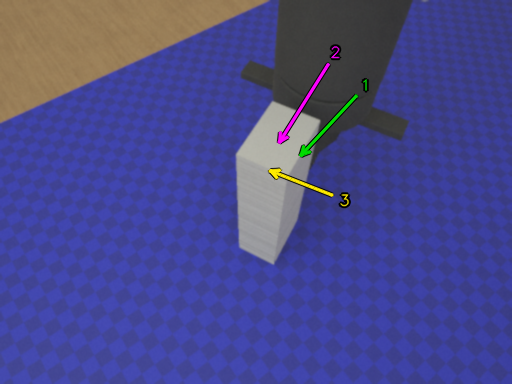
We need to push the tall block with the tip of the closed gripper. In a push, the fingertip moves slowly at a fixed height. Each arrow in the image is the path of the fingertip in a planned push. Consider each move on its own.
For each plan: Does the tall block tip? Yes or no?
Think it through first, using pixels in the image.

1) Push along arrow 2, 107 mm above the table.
Center of mass: (273, 194)
Path: (328, 64) to (279, 141)
The push is 107 mm up, and the edge of the base is 20 mm past the center of mass.
Tipping takes table friction over about 0.2, and most tables have more.
Answer: Yes

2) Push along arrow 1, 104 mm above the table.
Center of mass: (273, 194)
Path: (356, 95) to (301, 155)
The push is 104 mm up, and the edge of the base is 22 mm past the center of mass.
Tipping takes table friction over about 0.2, and most tables have more.
Answer: Yes
